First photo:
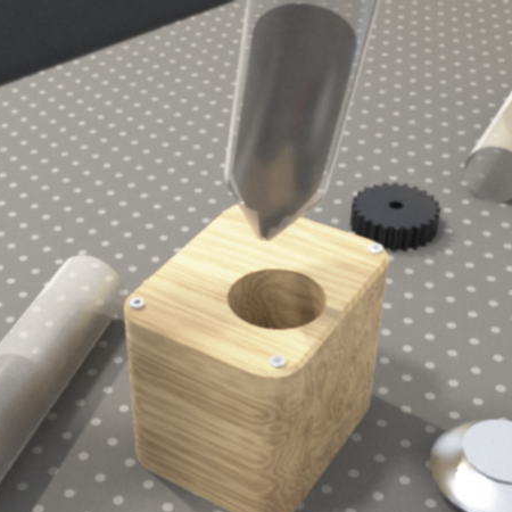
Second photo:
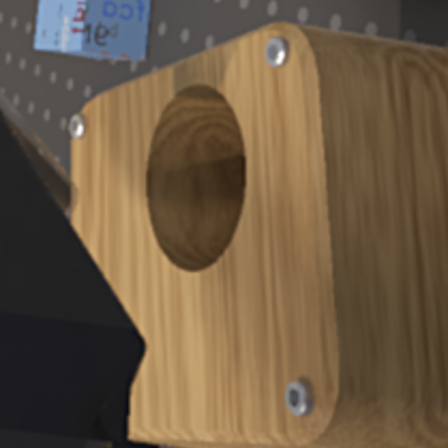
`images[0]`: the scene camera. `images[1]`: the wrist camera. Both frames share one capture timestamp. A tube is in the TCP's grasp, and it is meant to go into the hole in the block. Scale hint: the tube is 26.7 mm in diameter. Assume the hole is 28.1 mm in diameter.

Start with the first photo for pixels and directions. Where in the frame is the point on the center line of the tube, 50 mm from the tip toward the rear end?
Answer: [291, 102]

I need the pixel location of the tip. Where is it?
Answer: [265, 231]

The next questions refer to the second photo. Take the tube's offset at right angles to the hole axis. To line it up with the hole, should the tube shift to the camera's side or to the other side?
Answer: the camera's side

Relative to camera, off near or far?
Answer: Far

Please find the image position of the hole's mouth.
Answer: [193, 176]

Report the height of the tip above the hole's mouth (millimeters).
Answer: 18.4 mm

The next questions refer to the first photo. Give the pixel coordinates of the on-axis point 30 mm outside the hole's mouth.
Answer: [280, 209]

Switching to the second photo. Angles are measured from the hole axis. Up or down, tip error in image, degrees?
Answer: Down 16°

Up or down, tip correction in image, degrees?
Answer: Up 16°

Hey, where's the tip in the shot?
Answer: [63, 202]

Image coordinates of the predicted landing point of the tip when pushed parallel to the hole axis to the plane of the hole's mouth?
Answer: [182, 221]

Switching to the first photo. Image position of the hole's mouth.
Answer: [276, 297]

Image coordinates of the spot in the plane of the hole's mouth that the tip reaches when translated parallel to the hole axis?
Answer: [263, 284]

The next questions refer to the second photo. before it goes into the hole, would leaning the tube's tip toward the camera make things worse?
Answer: no

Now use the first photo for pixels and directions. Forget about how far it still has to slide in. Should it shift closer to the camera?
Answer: Yes

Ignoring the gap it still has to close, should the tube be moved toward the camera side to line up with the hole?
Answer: Yes
